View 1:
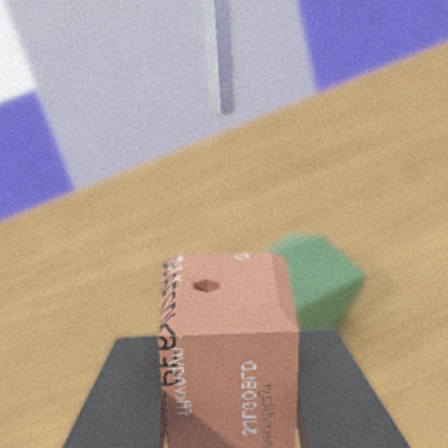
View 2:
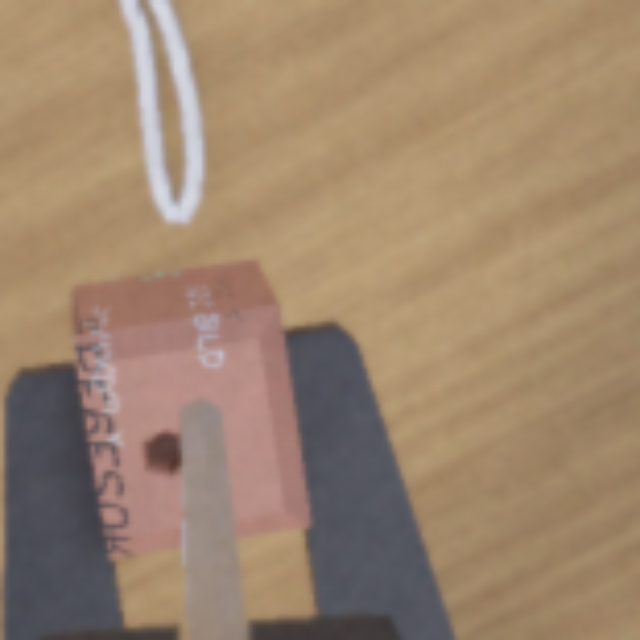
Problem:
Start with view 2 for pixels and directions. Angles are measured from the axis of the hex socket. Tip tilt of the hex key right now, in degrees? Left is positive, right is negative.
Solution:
-1.9°
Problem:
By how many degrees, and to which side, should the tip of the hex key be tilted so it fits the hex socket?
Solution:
1.9° to the left
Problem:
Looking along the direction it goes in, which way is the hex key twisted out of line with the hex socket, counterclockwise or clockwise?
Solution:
It's twisted 10.0° clockwise out of line.
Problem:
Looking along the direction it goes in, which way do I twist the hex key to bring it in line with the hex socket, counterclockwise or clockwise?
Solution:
Twist it 10.0° counterclockwise.
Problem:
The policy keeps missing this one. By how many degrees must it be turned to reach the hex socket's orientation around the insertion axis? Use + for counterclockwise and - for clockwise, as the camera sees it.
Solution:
10.0°
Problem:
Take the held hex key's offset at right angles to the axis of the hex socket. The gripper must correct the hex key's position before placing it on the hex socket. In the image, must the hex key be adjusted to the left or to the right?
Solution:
To the left
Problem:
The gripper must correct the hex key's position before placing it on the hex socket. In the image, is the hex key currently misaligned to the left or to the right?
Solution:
To the right
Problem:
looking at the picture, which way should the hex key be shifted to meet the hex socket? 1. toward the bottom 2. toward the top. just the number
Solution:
1
